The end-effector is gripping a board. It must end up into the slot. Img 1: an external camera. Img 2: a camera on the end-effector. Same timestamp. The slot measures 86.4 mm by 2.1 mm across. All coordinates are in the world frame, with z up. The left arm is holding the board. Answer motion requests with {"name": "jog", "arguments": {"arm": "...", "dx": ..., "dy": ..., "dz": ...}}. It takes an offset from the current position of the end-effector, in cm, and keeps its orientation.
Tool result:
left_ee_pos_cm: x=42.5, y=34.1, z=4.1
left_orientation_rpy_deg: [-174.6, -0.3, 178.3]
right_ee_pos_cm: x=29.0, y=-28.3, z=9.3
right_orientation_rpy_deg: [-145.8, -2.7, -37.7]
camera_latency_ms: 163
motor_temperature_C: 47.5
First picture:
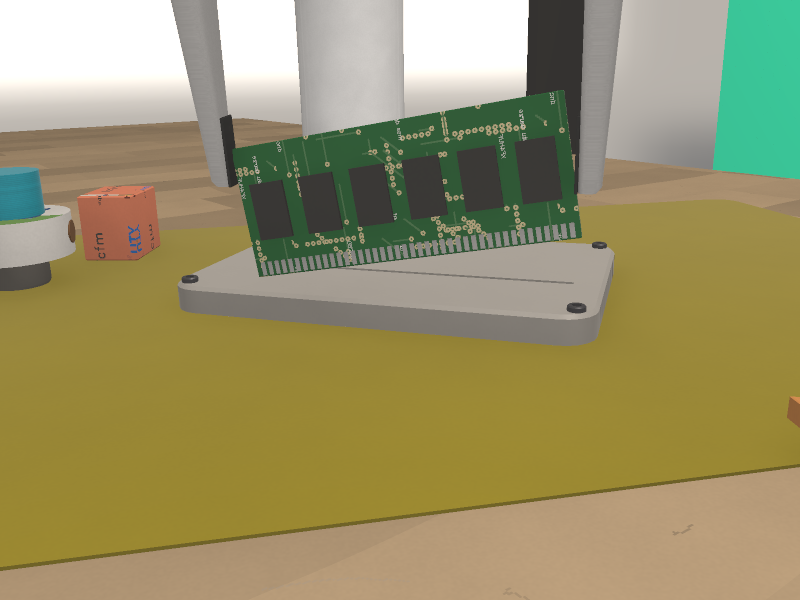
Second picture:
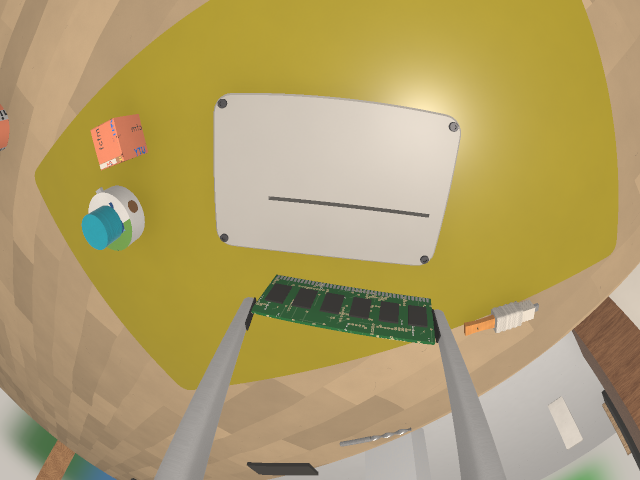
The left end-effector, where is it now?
x=42.5, y=34.1, z=4.1
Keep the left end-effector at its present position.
{"name": "jog", "arguments": {"arm": "left", "dx": 0.0, "dy": 0.0, "dz": 0.0}}
